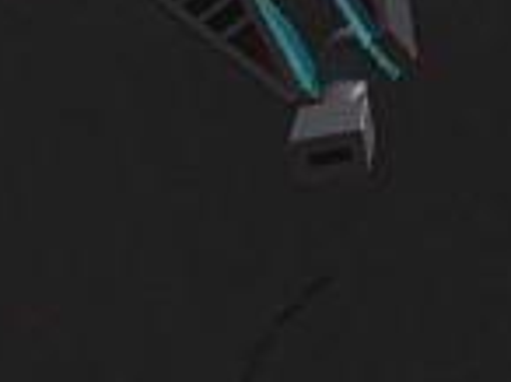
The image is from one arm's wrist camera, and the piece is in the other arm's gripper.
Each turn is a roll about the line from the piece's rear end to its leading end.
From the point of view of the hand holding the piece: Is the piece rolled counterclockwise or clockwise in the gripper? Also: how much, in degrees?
26.0° counterclockwise
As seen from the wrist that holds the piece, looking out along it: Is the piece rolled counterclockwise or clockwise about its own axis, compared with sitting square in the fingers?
Counterclockwise
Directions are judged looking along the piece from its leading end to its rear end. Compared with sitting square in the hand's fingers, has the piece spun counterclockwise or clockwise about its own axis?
Clockwise
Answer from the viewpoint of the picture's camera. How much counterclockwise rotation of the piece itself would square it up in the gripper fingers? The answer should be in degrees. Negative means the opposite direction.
+26.0
